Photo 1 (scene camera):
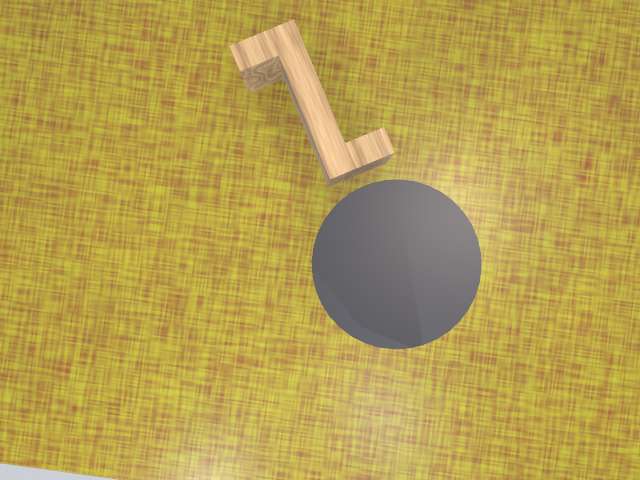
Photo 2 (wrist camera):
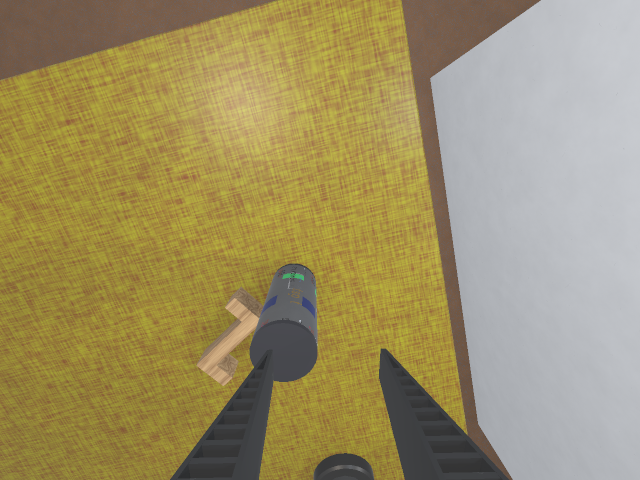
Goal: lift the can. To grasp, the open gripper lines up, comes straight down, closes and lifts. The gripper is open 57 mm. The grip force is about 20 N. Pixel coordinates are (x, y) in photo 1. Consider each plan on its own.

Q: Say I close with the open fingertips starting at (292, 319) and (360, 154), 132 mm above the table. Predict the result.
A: It slips out of the fingers as they lift.

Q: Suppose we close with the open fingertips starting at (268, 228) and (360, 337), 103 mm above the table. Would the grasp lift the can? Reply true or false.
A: false

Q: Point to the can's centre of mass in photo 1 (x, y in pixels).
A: (367, 255)
